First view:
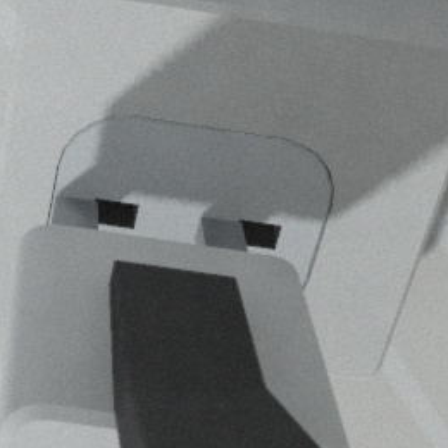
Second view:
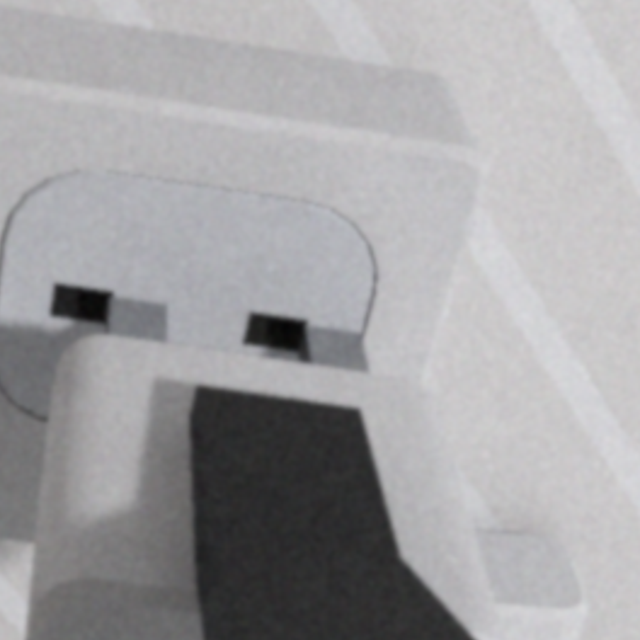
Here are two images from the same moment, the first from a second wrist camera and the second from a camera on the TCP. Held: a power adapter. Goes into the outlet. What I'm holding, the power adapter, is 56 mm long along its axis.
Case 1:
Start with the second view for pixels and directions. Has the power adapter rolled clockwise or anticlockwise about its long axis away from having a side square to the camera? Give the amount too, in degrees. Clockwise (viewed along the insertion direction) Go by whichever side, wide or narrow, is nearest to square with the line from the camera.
Clockwise, 15.2°
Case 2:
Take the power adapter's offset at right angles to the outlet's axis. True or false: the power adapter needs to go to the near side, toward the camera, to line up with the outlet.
True
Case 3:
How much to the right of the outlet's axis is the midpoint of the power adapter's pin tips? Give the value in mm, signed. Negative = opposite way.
+6.0
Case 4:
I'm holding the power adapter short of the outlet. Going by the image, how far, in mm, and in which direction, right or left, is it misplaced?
6.0 mm, right
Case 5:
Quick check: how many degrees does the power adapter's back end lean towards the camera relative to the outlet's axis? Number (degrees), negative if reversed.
0.0
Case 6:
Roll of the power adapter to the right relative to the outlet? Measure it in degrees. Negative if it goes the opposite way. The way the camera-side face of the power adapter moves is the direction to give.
0.0
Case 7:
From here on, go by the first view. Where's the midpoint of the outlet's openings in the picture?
(186, 224)
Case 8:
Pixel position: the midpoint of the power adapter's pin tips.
(146, 218)
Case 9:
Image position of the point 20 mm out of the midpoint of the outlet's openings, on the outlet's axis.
(198, 302)
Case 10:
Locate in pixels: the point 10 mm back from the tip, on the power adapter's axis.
(149, 255)
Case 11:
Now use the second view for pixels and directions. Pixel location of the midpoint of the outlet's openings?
(178, 318)
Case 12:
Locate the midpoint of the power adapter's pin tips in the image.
(232, 327)
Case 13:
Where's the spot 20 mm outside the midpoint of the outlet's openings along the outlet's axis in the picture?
(181, 421)
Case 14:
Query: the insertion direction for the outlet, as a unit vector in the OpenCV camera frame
[0.02, -0.45, 0.89]
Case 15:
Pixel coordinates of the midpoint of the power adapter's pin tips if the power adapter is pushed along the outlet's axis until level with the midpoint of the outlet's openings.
(232, 326)
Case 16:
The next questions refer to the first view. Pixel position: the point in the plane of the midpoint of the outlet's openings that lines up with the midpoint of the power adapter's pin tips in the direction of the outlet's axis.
(146, 217)
